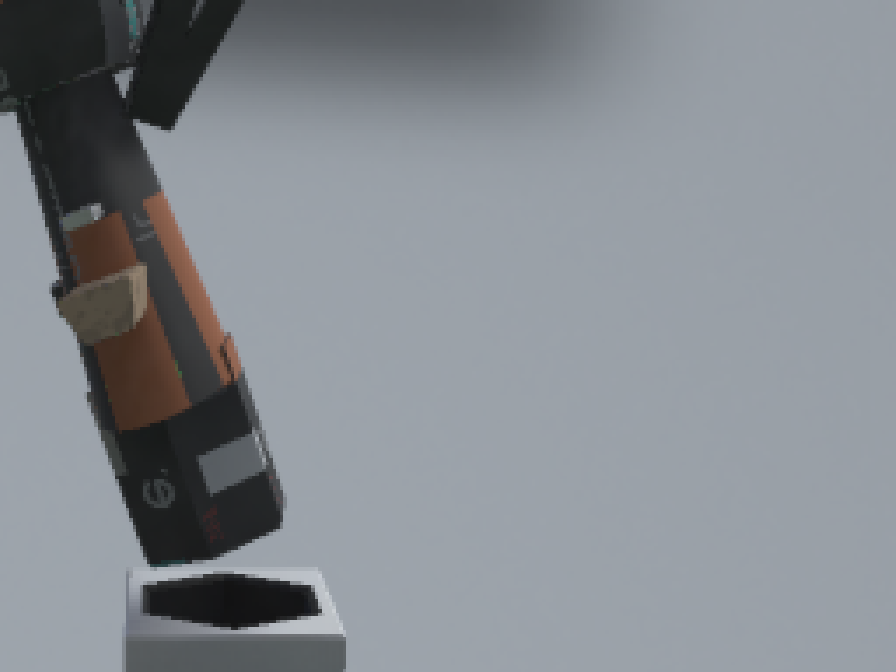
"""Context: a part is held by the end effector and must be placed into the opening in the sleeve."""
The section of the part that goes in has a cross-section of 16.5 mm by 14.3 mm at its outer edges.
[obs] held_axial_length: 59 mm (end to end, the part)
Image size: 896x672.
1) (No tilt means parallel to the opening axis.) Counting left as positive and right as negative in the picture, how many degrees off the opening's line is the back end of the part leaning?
20°
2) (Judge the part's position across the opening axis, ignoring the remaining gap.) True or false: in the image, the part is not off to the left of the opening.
False
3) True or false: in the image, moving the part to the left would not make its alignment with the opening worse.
False
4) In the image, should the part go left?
No
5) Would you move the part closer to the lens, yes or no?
Yes
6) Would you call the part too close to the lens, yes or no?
No
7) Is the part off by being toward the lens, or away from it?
Away from the lens, 2.1 mm.
